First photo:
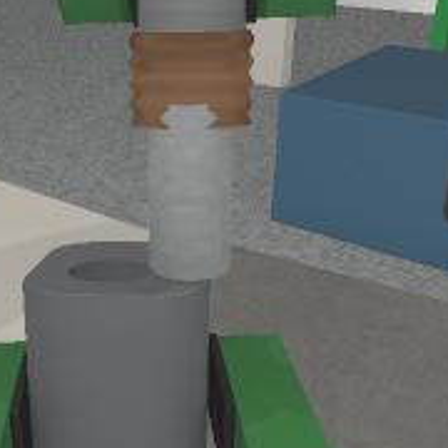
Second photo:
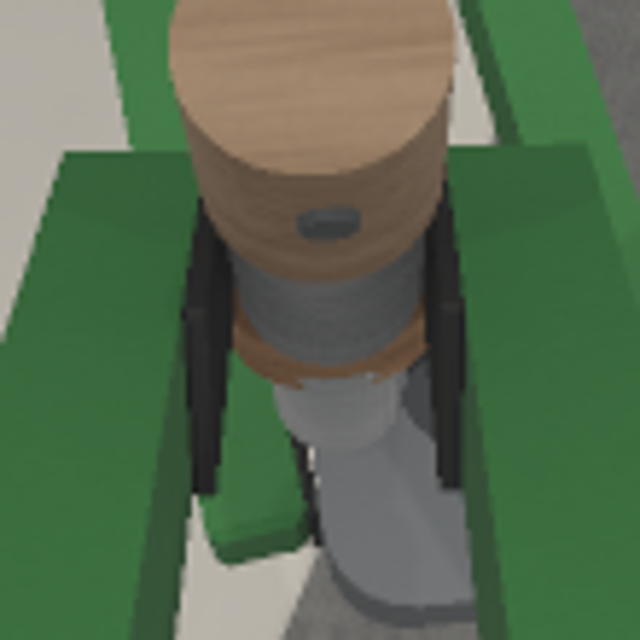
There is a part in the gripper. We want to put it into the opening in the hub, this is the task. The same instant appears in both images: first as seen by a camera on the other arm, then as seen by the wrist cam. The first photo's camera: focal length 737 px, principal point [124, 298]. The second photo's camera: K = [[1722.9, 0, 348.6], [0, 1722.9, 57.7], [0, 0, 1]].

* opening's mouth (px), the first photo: [110, 270]
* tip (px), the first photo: [189, 267]
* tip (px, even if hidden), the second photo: [338, 390]
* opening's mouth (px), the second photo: [466, 377]
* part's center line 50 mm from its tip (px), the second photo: [322, 184]
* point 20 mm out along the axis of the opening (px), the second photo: [480, 327]
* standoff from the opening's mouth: 0.5 mm
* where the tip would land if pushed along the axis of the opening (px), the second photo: [338, 391]
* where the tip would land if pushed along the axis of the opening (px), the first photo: [189, 271]

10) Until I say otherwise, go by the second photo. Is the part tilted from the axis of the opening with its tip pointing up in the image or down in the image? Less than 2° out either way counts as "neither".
down

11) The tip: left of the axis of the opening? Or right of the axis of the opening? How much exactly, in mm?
left, 11.5 mm

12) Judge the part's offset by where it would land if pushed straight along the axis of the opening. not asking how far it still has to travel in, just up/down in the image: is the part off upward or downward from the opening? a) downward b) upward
a

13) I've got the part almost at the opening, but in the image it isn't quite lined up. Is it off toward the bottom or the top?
bottom

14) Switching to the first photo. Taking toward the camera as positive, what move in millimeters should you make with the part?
-1.0 mm

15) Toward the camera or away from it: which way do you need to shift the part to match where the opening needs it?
Away

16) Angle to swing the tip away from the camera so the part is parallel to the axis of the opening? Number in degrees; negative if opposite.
-4

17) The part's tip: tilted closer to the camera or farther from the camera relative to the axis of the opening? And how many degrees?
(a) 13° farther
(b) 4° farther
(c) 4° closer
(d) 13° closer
b
